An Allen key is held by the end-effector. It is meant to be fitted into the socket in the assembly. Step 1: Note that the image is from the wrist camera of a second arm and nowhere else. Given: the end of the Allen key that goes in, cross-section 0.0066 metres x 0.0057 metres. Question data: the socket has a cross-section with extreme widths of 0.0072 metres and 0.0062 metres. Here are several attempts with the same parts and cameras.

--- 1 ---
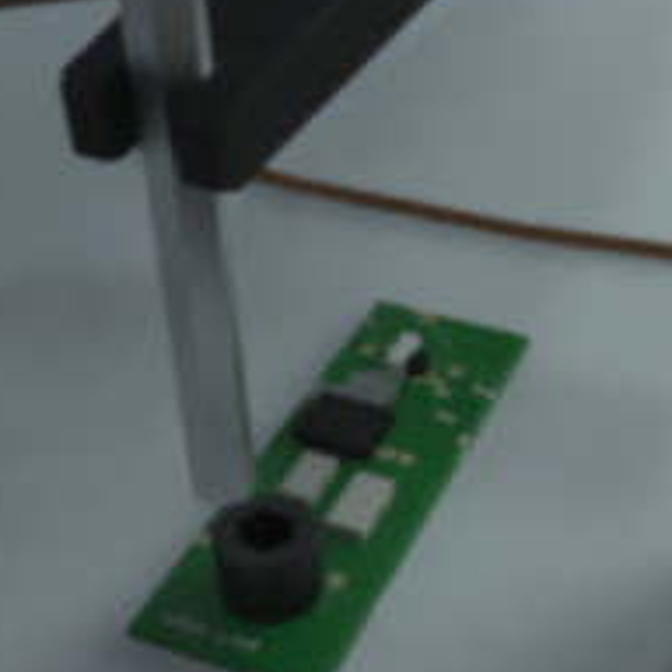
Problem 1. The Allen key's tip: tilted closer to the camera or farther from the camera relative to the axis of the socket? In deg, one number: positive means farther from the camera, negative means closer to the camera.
-6
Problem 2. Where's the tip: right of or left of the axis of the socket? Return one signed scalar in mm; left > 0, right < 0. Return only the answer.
3.7
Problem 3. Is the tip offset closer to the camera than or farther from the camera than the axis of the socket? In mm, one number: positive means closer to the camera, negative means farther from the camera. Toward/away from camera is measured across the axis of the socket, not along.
4.8
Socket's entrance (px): (265,530)
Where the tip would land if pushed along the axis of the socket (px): (235,564)

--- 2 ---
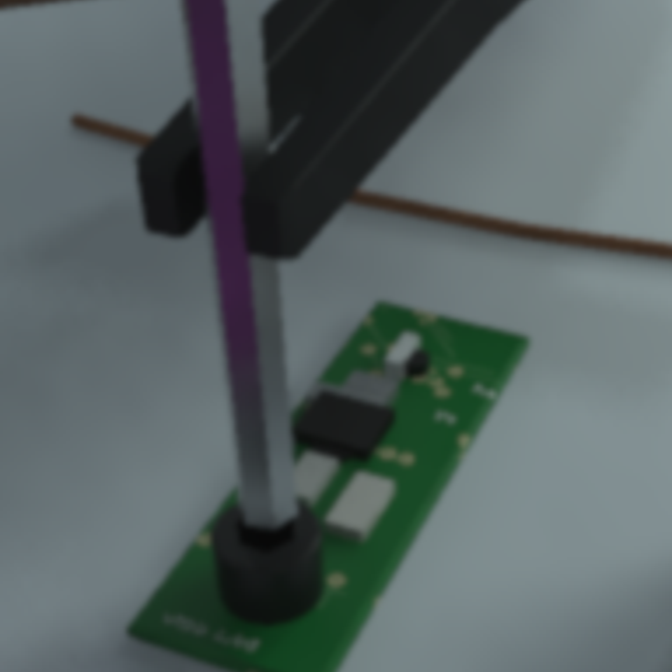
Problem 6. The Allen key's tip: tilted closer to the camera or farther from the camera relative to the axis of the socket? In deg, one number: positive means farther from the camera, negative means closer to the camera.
-3
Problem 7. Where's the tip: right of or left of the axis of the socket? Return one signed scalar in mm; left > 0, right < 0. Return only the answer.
-0.5
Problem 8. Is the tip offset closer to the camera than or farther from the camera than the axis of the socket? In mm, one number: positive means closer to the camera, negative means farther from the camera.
-1.2
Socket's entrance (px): (265,530)
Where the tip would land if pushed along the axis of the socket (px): (269,522)

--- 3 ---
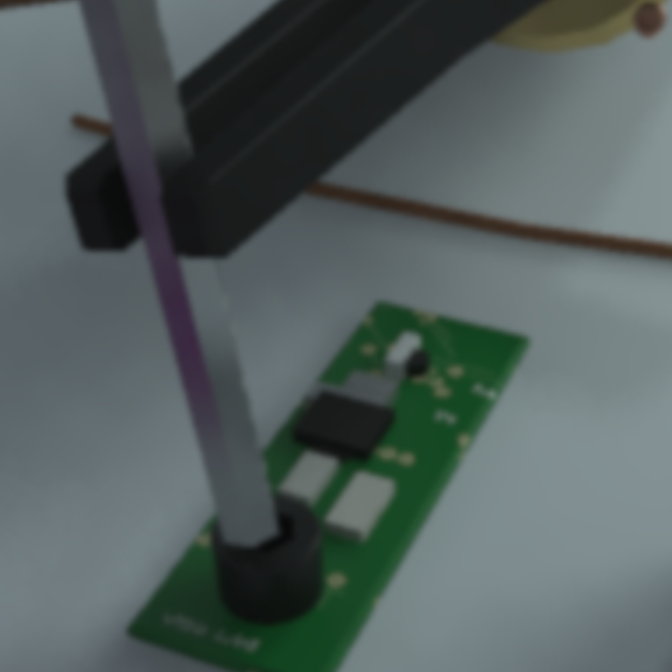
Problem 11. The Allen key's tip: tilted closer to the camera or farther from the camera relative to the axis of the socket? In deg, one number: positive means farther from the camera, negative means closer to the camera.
-7
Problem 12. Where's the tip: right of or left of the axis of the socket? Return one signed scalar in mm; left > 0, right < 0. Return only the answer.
1.6
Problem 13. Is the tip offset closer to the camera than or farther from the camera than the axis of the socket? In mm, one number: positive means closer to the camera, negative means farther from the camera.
2.0
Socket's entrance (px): (265,530)
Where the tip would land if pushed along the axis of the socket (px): (252,544)

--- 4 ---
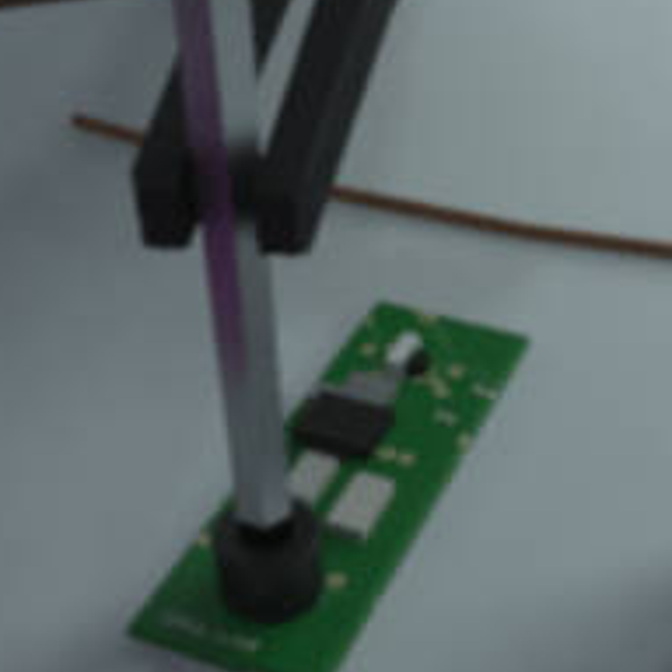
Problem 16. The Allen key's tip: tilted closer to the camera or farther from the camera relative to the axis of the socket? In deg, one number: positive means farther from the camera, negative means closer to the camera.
0
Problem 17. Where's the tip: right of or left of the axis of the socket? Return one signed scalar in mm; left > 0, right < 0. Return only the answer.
0.0
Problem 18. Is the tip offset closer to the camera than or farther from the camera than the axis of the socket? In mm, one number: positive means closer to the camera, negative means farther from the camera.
0.0
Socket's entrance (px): (265,530)
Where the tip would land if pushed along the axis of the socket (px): (265,530)

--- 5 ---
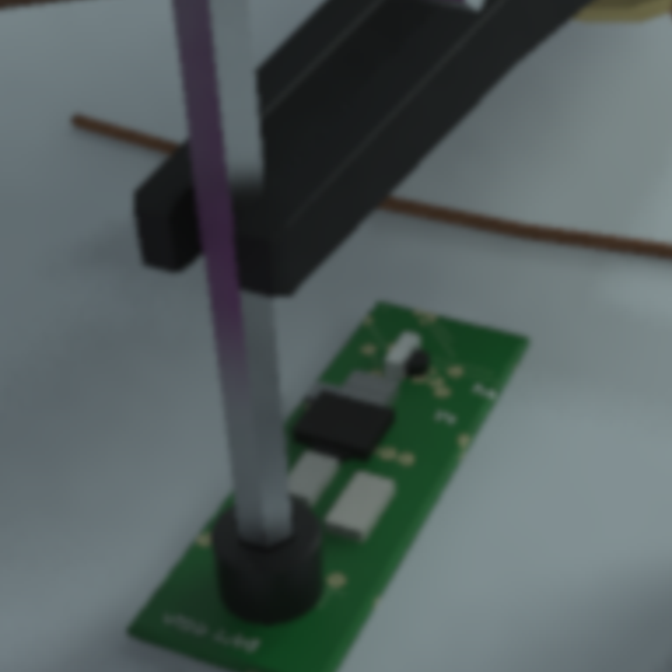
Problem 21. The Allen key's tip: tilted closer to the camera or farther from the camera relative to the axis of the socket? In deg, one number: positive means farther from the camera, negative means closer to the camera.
0
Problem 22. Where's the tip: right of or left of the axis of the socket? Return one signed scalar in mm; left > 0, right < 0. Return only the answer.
0.0
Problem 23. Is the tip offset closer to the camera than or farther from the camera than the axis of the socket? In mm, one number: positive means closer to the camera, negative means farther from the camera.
0.0
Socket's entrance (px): (265,530)
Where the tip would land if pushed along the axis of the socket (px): (265,530)

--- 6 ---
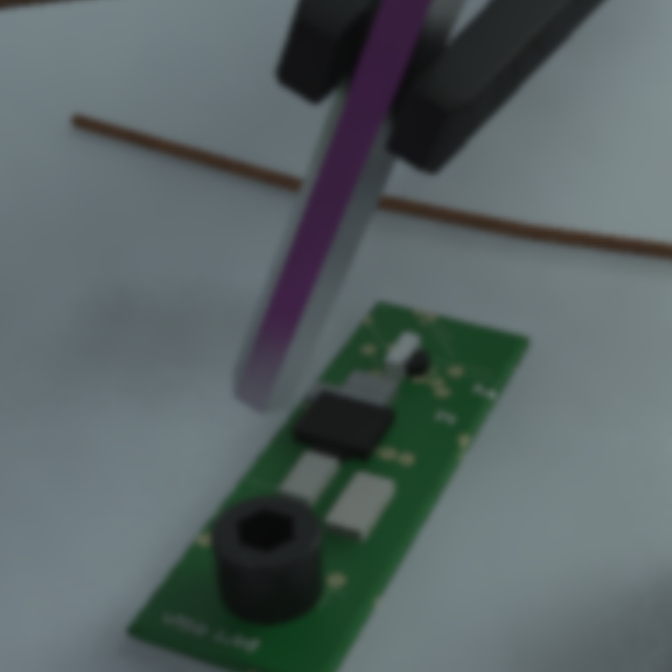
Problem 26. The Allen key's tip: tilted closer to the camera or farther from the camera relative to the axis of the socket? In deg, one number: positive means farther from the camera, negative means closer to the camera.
10
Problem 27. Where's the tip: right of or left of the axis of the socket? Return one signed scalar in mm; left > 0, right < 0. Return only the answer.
-0.8
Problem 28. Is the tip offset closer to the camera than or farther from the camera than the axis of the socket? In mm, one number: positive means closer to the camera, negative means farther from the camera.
-1.3
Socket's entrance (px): (265,530)
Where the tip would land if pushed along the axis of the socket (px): (272,521)
